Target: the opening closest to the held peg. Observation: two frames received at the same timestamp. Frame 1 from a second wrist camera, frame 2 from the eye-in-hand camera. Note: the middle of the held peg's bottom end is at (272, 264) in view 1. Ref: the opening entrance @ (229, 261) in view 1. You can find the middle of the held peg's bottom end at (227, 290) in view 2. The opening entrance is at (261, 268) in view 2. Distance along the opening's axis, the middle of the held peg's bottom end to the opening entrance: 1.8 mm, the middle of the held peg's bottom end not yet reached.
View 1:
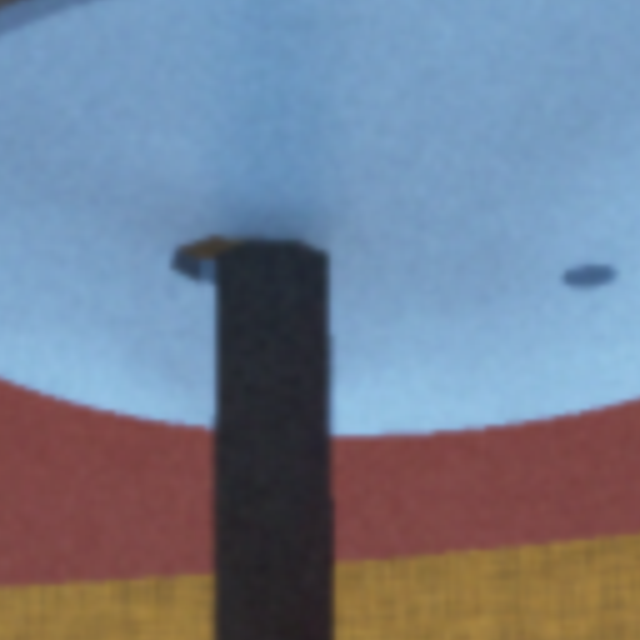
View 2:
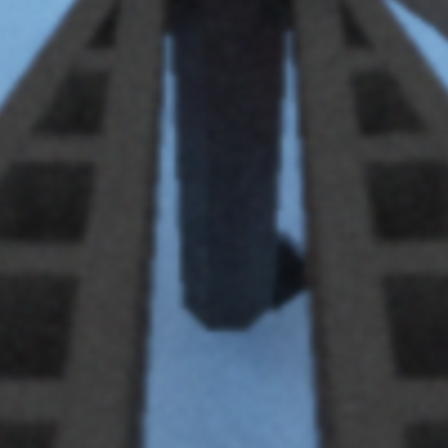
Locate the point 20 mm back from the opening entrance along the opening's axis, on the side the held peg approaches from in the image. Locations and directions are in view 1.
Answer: (230, 496)
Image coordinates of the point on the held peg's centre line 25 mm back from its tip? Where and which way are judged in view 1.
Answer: (273, 567)
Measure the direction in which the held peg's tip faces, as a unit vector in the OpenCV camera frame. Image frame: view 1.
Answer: [0.00, -0.87, 0.50]
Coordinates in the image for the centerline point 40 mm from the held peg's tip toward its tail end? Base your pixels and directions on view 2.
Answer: (229, 67)
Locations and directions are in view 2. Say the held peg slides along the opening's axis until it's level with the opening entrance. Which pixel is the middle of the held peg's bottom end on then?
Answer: (227, 298)
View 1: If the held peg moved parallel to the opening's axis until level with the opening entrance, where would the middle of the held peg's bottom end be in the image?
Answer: (272, 243)
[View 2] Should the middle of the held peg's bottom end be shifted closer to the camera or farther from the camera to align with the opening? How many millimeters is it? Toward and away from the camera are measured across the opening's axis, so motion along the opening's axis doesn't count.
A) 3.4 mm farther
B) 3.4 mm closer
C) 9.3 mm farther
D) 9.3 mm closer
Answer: A
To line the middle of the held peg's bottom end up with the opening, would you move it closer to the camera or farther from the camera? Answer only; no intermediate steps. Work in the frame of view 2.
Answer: Farther
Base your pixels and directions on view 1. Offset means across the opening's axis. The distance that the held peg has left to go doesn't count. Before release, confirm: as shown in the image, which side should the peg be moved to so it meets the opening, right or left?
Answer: Left
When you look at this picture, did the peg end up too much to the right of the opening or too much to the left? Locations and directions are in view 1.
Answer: right
